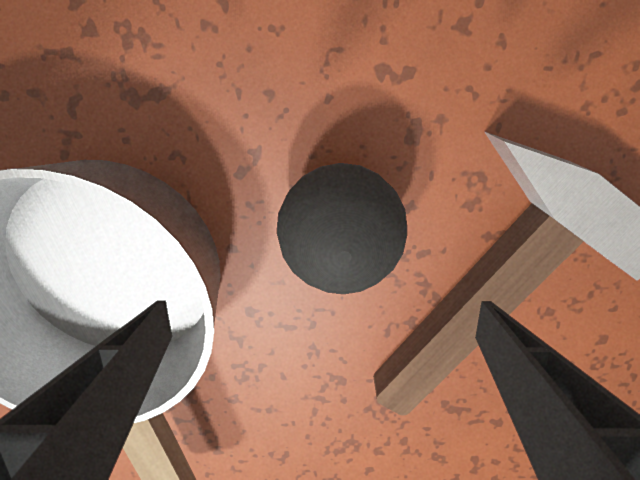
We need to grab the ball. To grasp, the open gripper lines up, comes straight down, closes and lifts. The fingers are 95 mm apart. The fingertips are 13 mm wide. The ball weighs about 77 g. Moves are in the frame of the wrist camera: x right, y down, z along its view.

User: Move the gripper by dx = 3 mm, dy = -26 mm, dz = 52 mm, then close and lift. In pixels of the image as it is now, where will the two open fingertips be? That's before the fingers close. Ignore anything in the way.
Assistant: [218, 236] and [440, 236]

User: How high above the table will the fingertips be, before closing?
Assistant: 55 mm

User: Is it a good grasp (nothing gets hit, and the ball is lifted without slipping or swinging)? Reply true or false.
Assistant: false

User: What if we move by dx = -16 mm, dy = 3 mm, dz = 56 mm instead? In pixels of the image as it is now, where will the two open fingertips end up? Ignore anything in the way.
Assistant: [178, 301] and [395, 301]

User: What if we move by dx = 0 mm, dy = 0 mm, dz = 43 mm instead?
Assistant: [206, 299] and [439, 300]

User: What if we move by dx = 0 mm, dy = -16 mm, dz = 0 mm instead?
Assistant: [171, 265] and [479, 266]
